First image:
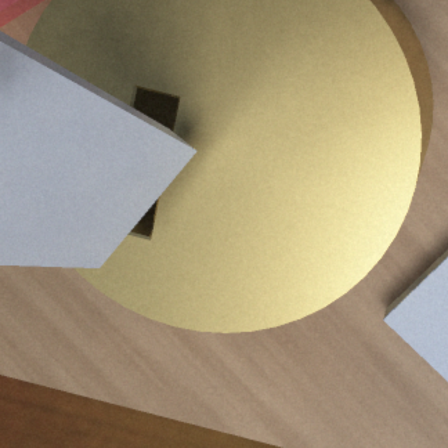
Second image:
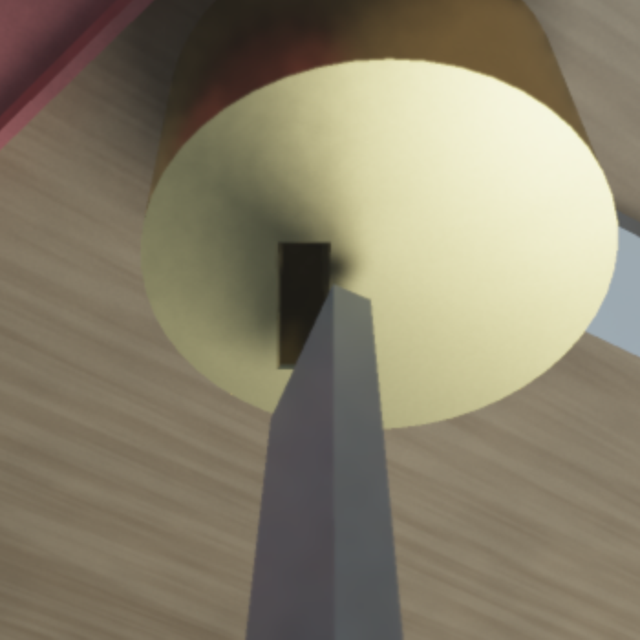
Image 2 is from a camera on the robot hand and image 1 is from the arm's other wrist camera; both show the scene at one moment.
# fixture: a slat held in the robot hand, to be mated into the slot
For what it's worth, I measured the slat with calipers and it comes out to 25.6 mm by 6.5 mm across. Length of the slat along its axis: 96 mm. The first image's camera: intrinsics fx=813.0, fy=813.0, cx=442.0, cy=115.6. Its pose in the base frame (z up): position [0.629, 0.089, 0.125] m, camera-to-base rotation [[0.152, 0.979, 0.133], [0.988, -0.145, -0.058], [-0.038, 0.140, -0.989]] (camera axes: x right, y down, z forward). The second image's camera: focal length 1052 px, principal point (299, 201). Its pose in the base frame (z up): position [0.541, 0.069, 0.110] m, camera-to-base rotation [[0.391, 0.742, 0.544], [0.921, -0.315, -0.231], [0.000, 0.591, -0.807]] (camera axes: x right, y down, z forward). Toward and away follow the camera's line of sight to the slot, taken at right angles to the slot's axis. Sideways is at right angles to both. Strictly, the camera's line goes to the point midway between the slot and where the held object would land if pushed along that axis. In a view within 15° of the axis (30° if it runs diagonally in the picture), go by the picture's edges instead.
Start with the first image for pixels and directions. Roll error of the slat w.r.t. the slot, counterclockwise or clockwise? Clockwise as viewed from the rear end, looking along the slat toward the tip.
Clockwise
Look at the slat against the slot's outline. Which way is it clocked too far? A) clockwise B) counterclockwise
A
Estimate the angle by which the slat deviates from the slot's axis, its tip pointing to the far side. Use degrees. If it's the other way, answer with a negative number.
12
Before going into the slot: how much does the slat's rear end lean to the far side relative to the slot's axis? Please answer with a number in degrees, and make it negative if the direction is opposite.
-12
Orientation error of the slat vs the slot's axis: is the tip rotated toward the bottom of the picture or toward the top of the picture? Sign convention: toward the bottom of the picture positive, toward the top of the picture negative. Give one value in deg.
16
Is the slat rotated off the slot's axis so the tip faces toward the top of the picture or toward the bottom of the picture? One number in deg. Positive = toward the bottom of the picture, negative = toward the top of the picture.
16
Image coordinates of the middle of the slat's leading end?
(135, 197)
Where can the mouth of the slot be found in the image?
(142, 163)
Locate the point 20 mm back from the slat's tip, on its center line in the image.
(88, 184)
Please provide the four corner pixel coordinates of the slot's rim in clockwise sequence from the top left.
(136, 87), (177, 98), (148, 237), (108, 227)
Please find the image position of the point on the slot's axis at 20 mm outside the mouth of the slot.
(92, 188)
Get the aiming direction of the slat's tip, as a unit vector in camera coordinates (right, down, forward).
[-0.02, 0.20, 0.98]
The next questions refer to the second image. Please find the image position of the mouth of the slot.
(302, 308)
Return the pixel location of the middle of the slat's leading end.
(319, 359)
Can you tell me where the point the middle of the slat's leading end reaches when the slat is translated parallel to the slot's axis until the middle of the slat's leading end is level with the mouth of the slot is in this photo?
(319, 326)
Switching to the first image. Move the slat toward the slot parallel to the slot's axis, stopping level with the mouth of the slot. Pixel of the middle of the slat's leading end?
(152, 187)
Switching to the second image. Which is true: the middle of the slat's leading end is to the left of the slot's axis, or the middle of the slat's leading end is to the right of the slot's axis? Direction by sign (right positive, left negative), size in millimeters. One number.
2.7
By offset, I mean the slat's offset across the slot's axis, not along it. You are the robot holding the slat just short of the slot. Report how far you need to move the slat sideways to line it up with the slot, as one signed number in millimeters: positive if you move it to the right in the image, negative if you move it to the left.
-2.7 mm
